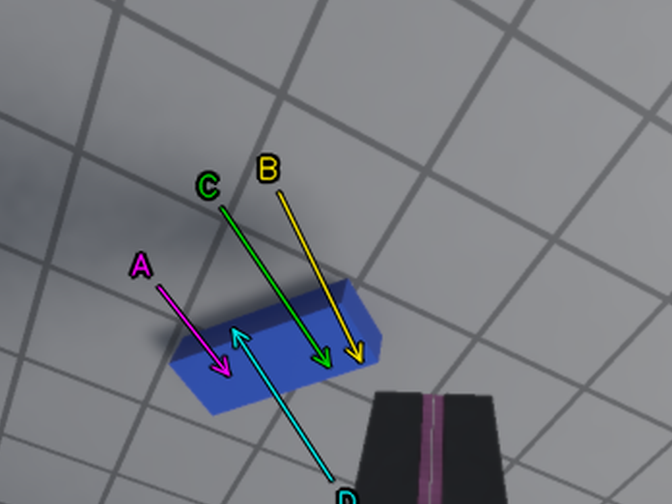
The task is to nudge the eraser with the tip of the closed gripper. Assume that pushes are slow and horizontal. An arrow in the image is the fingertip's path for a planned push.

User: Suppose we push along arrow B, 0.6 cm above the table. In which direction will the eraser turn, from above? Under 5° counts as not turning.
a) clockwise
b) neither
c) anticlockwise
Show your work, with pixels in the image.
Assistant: The push goes from (279, 192) to (360, 360).
In the image, it goes mostly down.
The center of mass is at (277, 349).
The push's line passes right of the center of mass.
Pushing down, right of the center of mass, turns it clockwise.
Answer: a
